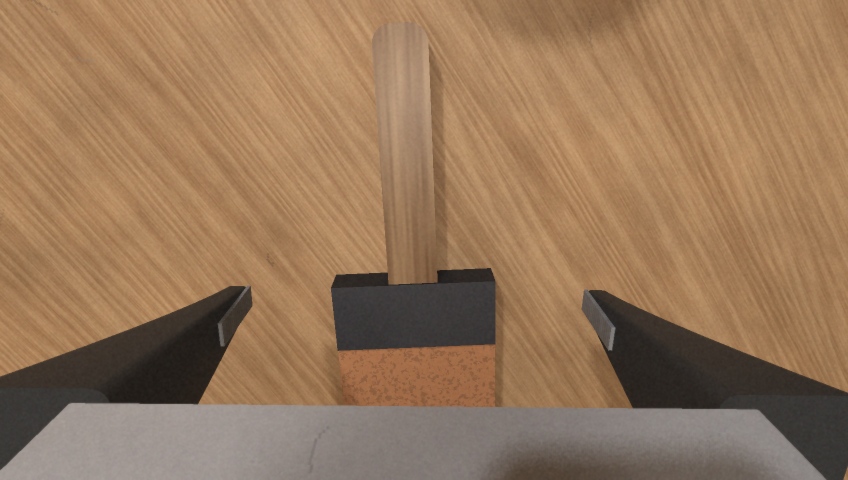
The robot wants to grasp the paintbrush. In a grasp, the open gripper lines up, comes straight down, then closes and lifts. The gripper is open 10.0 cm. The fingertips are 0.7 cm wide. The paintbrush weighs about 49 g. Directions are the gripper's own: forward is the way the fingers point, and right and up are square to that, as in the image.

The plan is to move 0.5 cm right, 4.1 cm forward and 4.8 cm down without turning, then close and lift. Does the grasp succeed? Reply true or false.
true

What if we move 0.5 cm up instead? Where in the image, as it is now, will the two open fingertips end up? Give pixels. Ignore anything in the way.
(250, 279) and (584, 283)

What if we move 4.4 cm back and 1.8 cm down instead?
(201, 446) and (628, 449)

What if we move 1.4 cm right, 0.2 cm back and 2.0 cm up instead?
(292, 235) and (641, 239)

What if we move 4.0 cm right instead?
(383, 297) and (712, 300)

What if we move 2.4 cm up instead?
(244, 220) and (591, 224)

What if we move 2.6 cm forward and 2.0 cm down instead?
(278, 315) and (555, 318)

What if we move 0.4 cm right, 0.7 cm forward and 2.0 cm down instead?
(276, 342) and (581, 345)
